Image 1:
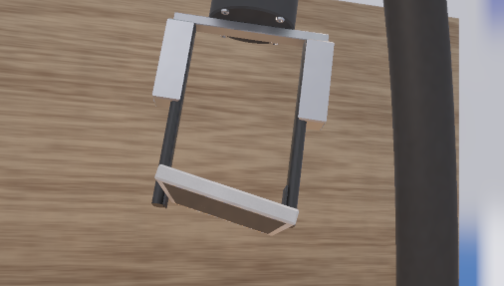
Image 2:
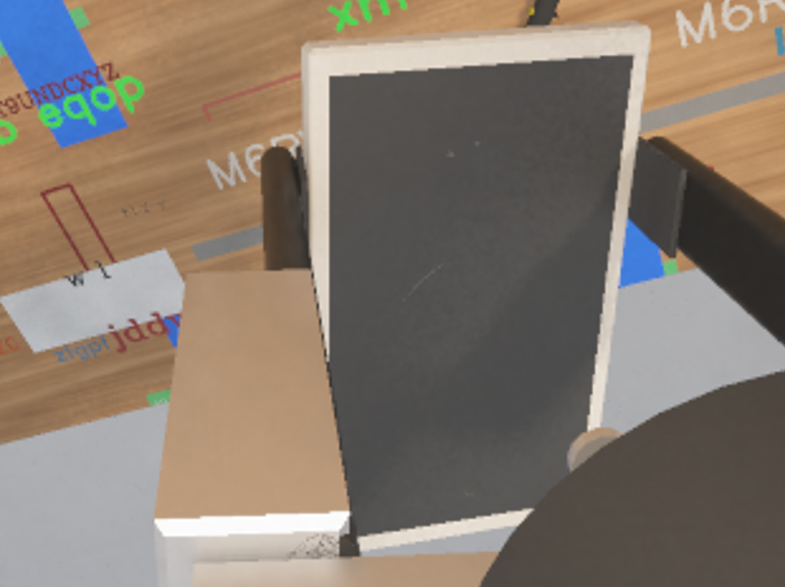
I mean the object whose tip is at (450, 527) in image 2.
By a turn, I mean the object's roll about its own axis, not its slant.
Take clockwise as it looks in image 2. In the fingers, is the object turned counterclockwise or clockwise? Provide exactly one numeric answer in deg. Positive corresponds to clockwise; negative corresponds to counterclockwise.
-9

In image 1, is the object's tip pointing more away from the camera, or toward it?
toward

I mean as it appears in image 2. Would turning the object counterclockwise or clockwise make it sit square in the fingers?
clockwise

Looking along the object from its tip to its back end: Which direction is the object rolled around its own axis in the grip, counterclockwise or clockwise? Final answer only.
clockwise

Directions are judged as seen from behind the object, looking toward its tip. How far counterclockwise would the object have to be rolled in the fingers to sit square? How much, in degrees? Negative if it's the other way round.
-9
